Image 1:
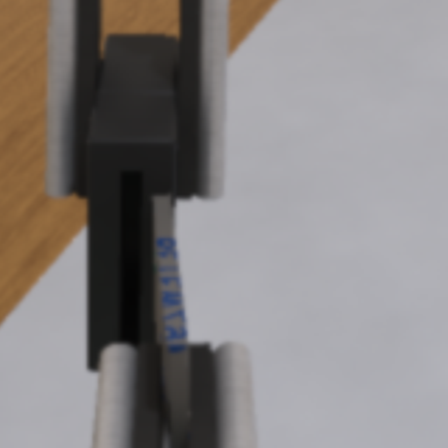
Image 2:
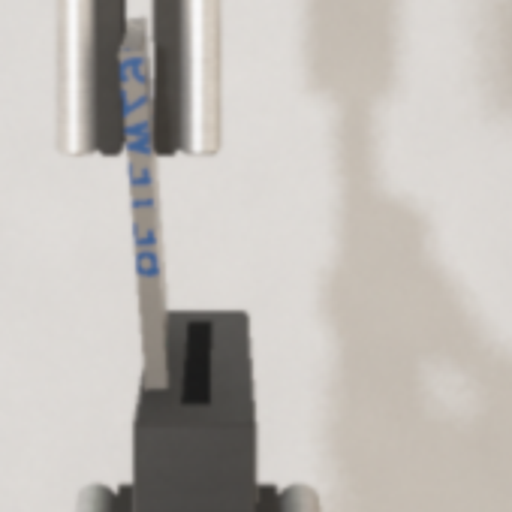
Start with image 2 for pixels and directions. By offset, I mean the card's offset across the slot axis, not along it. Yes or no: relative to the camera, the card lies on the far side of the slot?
Yes

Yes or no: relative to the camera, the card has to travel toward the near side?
Yes

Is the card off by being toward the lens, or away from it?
Away from the lens, 3 mm.

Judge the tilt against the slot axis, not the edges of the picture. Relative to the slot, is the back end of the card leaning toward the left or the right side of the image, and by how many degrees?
Toward the left side, 4 degrees

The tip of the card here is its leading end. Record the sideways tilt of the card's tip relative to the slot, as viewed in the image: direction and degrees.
Right, 4°

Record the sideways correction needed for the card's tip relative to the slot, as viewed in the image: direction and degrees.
Left, 4°

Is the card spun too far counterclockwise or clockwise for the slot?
Counterclockwise

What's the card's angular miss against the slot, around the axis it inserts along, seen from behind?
2 degrees counterclockwise

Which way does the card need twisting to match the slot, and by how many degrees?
Clockwise, 2°

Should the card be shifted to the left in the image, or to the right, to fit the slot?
It should be shifted to the right.

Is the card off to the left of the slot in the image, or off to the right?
It's off to the left.

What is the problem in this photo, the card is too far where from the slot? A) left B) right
A

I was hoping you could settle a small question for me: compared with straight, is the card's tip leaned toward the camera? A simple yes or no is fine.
No

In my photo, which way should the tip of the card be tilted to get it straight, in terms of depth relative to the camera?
Toward the camera

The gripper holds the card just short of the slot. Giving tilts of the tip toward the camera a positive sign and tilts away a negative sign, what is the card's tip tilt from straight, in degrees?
-3°
